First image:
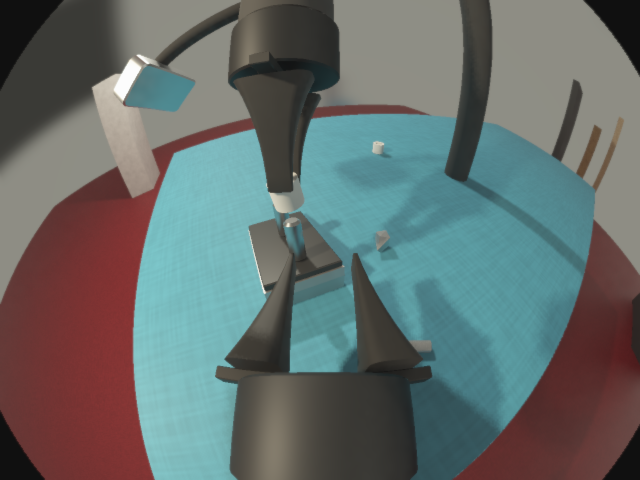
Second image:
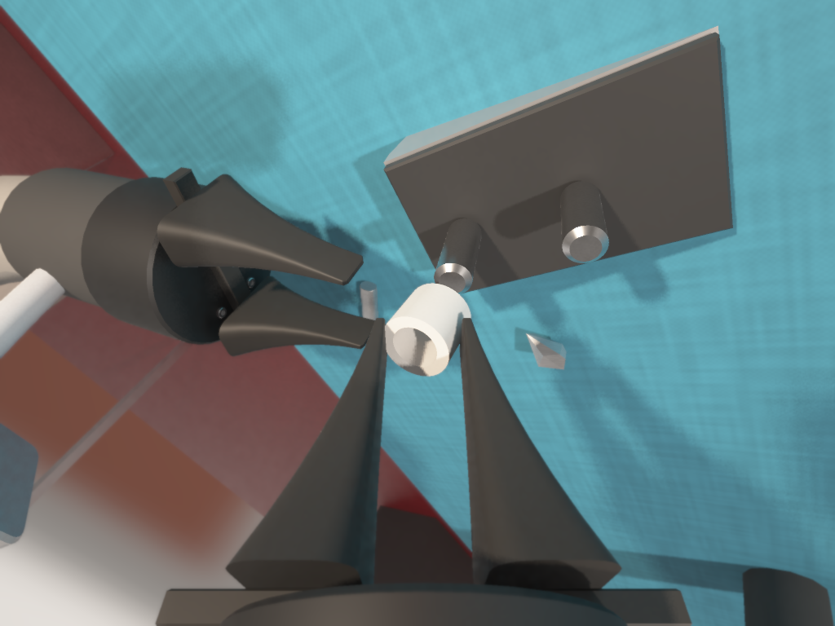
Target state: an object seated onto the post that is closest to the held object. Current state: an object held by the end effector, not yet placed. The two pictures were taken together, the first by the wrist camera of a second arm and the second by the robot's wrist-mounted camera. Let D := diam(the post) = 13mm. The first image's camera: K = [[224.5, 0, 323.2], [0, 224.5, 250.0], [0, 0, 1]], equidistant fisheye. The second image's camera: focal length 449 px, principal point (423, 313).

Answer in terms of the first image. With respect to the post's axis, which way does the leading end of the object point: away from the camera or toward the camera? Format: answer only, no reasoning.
Away
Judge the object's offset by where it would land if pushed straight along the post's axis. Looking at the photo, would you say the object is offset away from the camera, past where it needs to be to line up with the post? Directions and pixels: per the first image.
No
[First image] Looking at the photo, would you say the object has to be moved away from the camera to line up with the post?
Yes
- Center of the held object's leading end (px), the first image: (290, 203)
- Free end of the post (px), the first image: (291, 220)
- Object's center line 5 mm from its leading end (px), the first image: (287, 197)
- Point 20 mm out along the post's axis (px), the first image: (286, 194)
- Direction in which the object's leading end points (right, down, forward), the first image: [0.19, 0.67, 0.72]
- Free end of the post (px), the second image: (452, 282)
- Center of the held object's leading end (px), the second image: (439, 311)
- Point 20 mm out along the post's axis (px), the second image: (441, 322)
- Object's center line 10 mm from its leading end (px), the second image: (427, 329)
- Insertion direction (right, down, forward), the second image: [0.20, -0.64, 0.74]
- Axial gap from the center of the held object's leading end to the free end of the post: 13 mm
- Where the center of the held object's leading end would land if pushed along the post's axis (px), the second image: (447, 286)
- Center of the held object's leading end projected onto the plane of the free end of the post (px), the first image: (293, 221)
